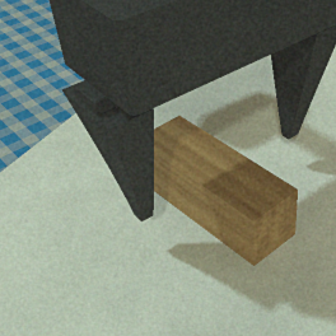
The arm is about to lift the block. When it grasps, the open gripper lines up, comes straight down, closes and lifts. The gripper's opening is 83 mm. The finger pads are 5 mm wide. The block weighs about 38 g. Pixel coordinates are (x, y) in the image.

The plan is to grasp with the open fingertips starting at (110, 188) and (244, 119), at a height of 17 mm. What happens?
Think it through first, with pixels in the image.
Way in: clear.
The fingers overlap it by 11 mm from their tips.
Width at the pads: 27 mm
Once gripped, the pads press on it head-on.
Weight: about 38 g
Center of mass: (214, 186), 28 mm horizontally from the middle of where it's gripped
The pads can hold that.
Answer: It's held firmly, and lifts cleanly.
